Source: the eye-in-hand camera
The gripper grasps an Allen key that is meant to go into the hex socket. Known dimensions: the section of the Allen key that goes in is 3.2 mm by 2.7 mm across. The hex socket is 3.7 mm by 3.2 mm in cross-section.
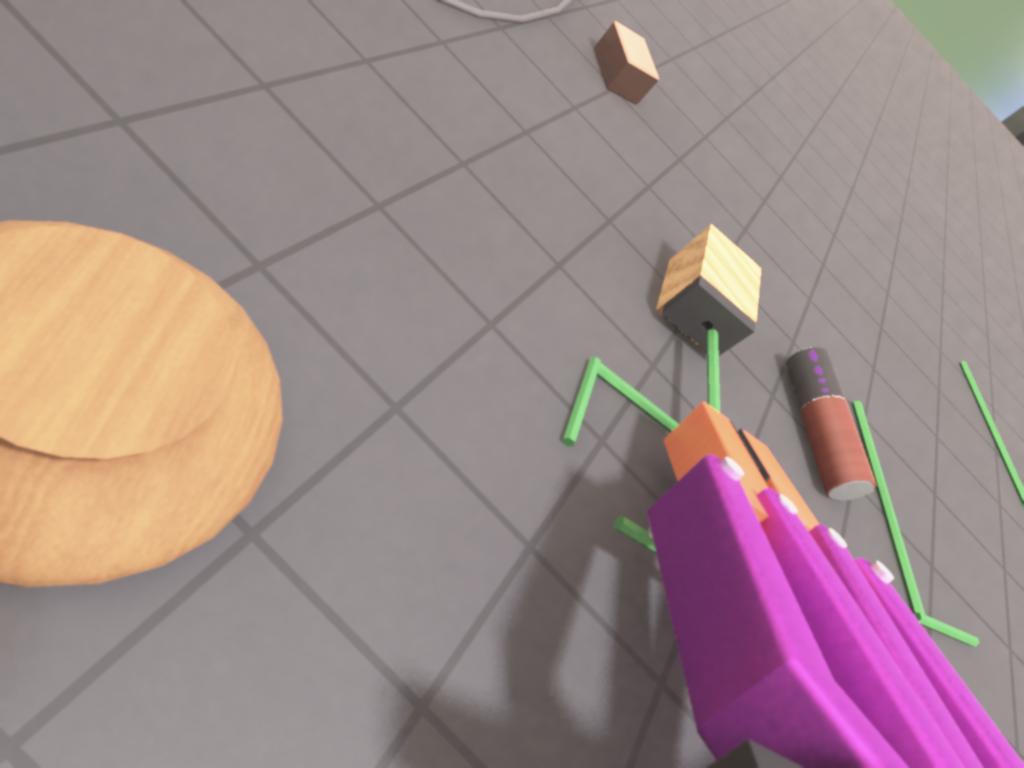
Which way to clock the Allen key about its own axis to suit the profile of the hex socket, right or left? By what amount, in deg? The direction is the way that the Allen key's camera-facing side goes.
2 deg left
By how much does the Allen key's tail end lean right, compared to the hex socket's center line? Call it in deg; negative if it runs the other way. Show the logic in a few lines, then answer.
Tip at x=712, y=332
20 mm back along its center line: x=713, y=381
If it were straight, that would be at x=705, y=376
The difference has a component of 8.9 px right
At about 3.83 px/mm, that's 8.9 / 3.83 = 2.3 mm
Its tail end leans asin(2.3 / 20) = 7° that way, so its tip points left
So: 7
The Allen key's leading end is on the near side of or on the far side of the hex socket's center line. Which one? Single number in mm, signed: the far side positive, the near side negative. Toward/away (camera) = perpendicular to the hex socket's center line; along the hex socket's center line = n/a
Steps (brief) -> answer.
Tip at x=712, y=332, hex socket at x=707, y=325
Gap along the axis ≈ 3.4 mm
Pushed straight in, it lands at x=713, y=325
Its miss has a component of 0.7 px to the near side
Scale that way ≈ 2.76 px/mm
Offset = 0.7 / 2.76 = 0.3 mm
So: -0.3
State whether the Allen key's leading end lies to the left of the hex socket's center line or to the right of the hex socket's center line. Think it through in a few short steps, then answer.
Tip at x=712, y=332, hex socket at x=707, y=325
Gap along the axis ≈ 3.4 mm
Pushed straight in, it lands at x=713, y=325
Its miss has a component of 6.2 px right
Scale that way ≈ 3.51 px/mm
Offset = 6.2 / 3.51 = 1.8 mm
So: right
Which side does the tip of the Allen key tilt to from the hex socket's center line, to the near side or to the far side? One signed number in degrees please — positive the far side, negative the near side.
-4
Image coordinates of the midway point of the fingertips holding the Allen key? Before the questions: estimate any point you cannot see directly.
x=715, y=444
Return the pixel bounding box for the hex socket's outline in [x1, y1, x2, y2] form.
[700, 321, 713, 330]
